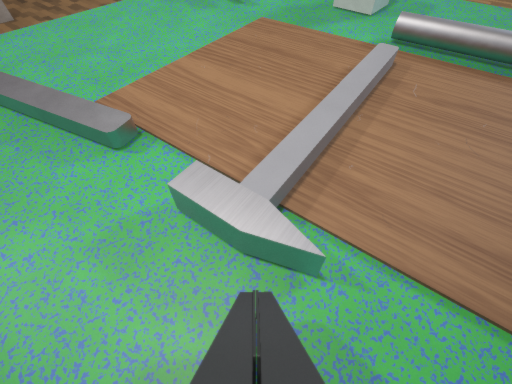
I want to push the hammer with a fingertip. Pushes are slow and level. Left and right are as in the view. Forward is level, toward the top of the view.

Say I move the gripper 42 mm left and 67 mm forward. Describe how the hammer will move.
It slides, and turns clockwise by about 10° (seen from above).

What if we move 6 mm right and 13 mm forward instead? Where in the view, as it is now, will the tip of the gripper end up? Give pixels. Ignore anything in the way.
(269, 277)

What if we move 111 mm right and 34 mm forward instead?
(479, 236)

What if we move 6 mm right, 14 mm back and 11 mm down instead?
(270, 352)

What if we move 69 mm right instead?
(421, 308)
